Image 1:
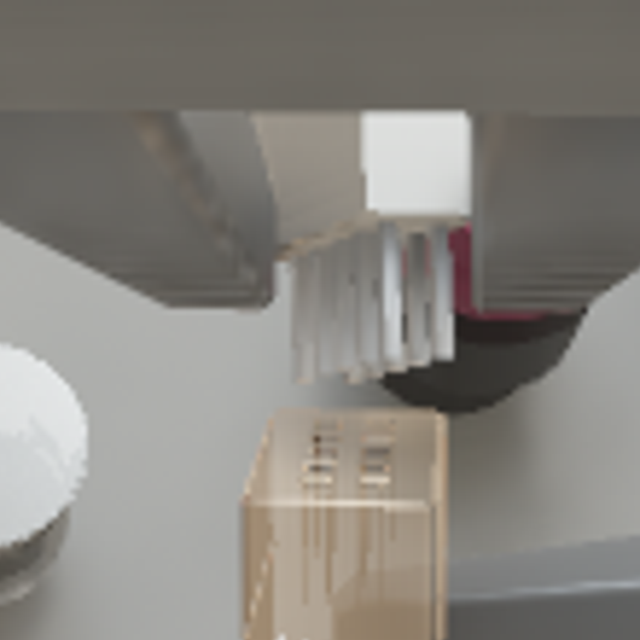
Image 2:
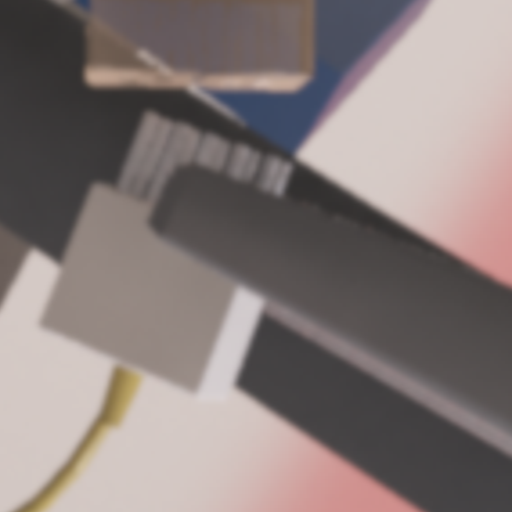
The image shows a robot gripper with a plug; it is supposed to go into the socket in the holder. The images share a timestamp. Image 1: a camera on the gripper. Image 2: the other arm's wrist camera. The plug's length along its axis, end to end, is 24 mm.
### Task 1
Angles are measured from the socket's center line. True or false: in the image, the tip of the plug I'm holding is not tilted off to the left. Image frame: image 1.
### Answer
True
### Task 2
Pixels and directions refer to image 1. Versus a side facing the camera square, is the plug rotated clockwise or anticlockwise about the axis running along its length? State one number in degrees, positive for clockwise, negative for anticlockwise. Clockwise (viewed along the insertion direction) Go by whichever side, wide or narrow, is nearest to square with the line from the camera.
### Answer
-24.2
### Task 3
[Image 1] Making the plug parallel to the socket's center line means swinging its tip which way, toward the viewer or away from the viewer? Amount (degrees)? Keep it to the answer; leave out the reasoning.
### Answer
19.6° away
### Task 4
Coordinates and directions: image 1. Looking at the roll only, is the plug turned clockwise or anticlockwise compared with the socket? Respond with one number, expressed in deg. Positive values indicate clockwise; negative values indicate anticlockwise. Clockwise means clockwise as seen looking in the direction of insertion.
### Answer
-27.0
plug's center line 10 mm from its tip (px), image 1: x=364, y=216
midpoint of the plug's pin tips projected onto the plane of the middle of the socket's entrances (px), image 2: x=220, y=80
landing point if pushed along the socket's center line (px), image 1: x=371, y=460
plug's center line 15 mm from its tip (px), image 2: x=164, y=279
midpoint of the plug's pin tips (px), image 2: x=218, y=138
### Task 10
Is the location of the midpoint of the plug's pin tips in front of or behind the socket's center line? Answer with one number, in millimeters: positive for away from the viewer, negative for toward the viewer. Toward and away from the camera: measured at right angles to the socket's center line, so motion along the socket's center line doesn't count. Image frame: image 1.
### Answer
-2
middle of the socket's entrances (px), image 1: x=349, y=451
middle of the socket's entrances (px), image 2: x=197, y=81
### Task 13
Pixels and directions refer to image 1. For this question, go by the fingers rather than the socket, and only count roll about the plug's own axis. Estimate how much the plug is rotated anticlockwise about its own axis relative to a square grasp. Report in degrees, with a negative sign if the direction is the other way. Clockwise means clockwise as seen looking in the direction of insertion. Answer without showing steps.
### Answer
26.5
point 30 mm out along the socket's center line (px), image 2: x=188, y=381
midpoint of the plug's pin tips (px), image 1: x=371, y=370
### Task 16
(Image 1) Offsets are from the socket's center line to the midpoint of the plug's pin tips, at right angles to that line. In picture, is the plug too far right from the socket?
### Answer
Yes
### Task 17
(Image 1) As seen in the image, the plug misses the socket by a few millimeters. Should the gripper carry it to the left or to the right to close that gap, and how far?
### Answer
To the left, 1 mm
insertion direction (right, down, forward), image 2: [0.01, -0.98, 0.21]
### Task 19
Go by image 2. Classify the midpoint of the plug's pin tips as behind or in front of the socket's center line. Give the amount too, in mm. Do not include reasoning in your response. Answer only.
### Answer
1 mm in front
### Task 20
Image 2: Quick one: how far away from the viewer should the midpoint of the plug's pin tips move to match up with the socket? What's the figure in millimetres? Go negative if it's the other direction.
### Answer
1
